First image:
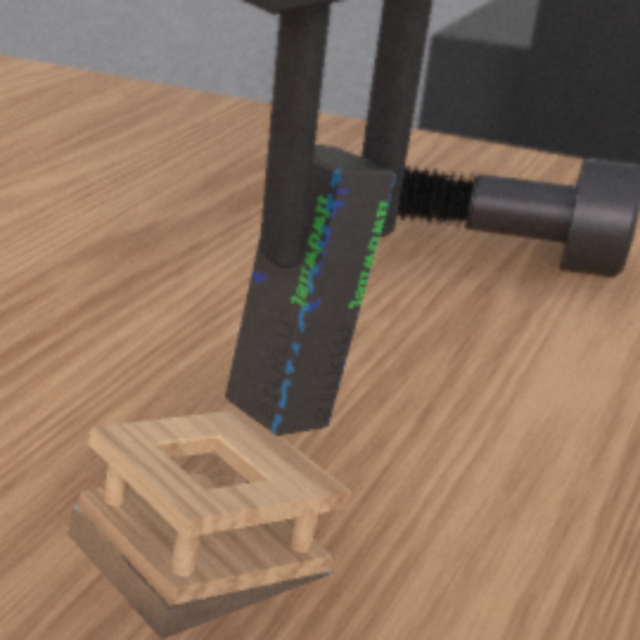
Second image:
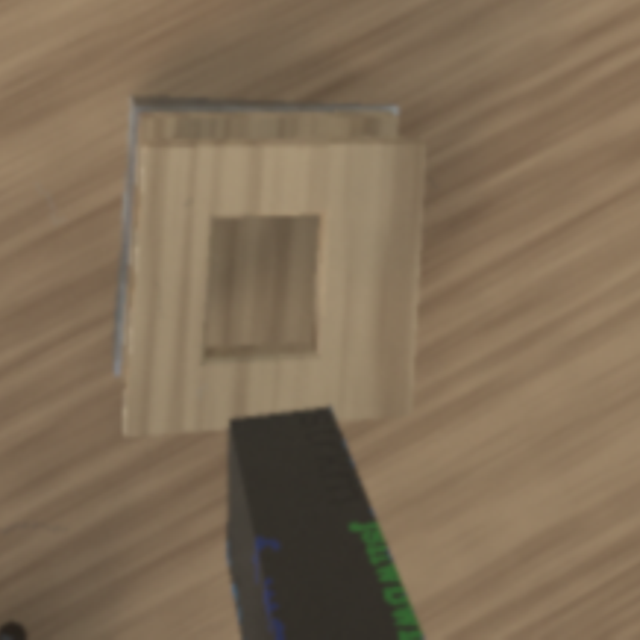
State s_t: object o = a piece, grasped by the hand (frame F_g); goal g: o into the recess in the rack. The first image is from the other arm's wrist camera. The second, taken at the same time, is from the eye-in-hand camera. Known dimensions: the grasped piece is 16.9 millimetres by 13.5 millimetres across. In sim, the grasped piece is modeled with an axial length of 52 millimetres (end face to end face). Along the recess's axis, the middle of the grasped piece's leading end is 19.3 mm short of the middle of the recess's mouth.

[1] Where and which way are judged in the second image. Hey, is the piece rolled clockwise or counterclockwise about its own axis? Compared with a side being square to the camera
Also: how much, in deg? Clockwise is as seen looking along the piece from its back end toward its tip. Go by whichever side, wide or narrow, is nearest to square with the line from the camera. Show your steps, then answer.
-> Across its tip, its midline runs from (232, 482) to (323, 469)
Square to the camera, that would run from (234, 496) to (321, 456)
So it's rolled about 16° clockwise
So: clockwise, 16°

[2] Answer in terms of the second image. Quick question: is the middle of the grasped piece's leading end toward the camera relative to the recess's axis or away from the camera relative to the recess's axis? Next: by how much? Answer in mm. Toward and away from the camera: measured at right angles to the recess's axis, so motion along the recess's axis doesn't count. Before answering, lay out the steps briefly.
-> The second image: tip at (278, 476), recess at (266, 286)
The first image: tip at (275, 415), recess at (212, 460)
Let g be the gap along the axis, d the offset away from the second image's camera, and s the offset to the right in the second image
s ≈ -6.1 mm
In the second image it looks 21.4 mm out along the axis: 0.39 g + 0.92 d + 0.04 s = 21.4
In the first image it looks 11.5 mm out along the axis: 0.89 g - 0.22 d + 0.39 s = 11.5
Solving: g = 19.4 mm, d = 15.3 mm
So: away, 15.3 mm

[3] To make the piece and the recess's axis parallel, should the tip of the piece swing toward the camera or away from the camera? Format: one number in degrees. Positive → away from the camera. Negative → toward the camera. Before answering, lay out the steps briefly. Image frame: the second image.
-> Tip at (278, 476)
30 mm back along its center line: (323, 635)
If it were straight, that would be at (323, 635)
The difference has a component of 0.0 px away from the camera
At about 9.43 px/mm, that's 0.0 / 9.43 = 0.0 mm
Its back end leans asin(0.0 / 30) = 0° that way
So: 0
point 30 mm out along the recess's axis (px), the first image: (239, 333)
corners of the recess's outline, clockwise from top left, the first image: (155, 443), (217, 435), (269, 478), (205, 488)
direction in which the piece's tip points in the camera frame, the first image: [-0.17, 0.87, 0.47]
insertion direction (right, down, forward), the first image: [-0.17, 0.87, 0.47]
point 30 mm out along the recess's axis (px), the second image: (301, 383)
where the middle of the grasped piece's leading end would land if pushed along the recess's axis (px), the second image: (258, 403)
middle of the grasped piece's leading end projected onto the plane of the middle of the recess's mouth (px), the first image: (255, 498)
